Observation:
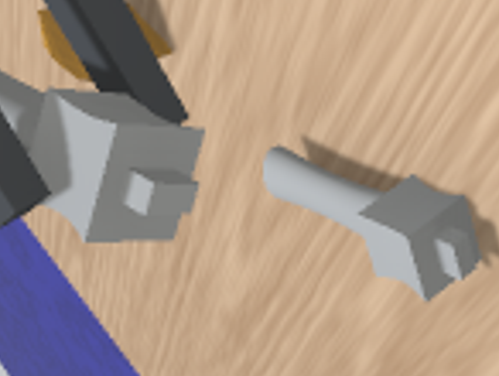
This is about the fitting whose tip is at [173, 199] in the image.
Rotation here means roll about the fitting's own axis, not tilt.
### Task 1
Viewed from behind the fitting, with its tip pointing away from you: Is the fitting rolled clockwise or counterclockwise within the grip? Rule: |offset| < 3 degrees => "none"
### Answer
Counterclockwise
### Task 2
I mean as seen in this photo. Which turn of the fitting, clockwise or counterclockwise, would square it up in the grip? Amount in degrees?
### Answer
Counterclockwise, 28.2 degrees
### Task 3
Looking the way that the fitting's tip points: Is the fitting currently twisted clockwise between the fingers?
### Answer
No
